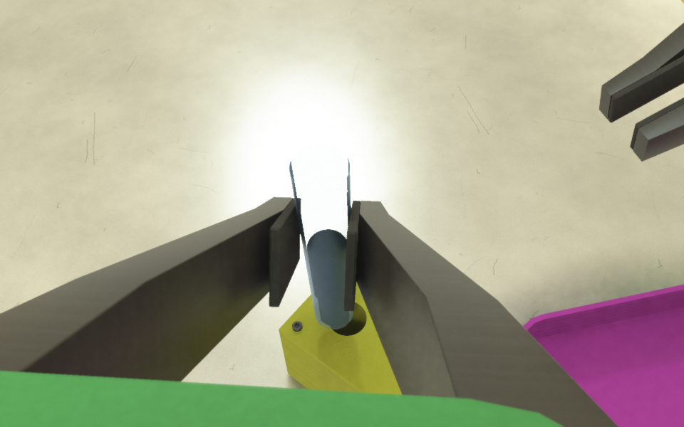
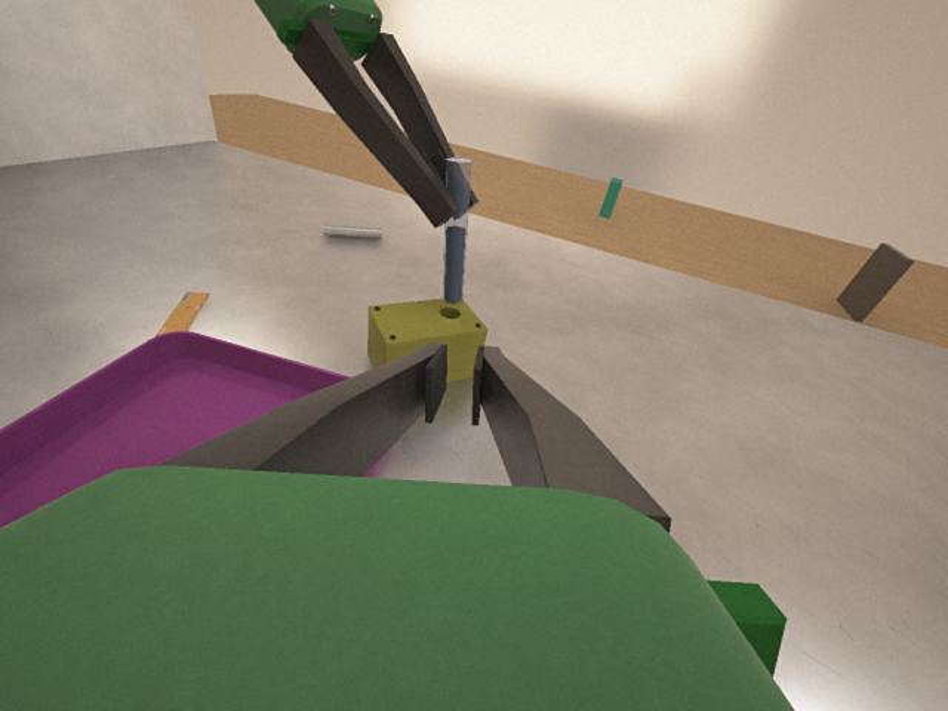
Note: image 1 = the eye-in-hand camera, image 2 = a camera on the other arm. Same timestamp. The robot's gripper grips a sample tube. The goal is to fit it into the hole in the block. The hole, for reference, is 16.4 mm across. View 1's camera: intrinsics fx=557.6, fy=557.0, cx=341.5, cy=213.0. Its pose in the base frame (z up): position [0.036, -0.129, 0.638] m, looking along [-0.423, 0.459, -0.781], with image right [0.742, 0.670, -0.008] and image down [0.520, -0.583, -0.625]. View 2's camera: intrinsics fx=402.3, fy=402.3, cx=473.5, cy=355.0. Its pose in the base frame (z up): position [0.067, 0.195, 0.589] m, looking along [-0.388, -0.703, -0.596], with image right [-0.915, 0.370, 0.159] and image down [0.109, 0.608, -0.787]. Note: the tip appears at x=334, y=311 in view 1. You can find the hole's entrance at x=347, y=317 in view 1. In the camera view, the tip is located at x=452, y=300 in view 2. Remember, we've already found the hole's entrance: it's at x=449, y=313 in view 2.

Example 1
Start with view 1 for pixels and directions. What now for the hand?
Swing the sample tube's top 6° away from the camera, pivoting on its tip. Move the sample tube 5.3 mm right and 1.3 mm away from the camera. Then push it straight in.
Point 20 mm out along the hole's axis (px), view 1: x=347, y=293
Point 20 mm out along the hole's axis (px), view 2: x=453, y=289
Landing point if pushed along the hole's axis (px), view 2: x=451, y=309
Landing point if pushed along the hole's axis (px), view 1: x=334, y=321

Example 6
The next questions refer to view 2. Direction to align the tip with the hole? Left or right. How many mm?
Left, 0.9 mm

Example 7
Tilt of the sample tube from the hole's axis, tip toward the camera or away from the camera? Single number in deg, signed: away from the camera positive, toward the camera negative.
-4

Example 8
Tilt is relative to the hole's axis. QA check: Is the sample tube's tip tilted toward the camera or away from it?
The tip is tilted 4° toward the camera.
